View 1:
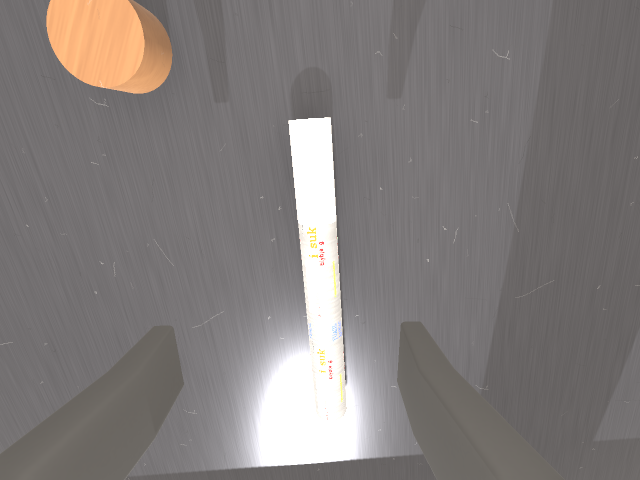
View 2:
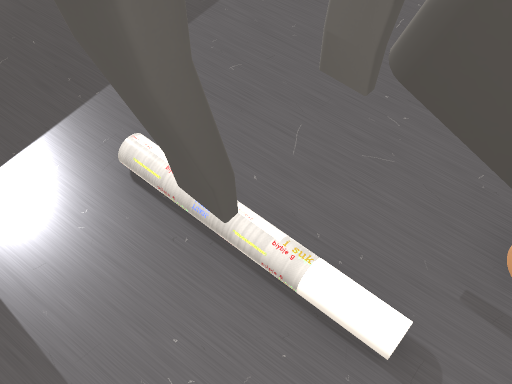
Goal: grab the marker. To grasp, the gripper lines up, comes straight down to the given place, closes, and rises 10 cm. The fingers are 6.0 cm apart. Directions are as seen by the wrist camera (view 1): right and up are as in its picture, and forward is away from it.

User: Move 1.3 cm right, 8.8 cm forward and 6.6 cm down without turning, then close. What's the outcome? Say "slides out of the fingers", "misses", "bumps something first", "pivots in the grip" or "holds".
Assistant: misses

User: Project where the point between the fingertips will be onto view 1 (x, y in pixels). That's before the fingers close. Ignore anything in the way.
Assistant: [329, 421]
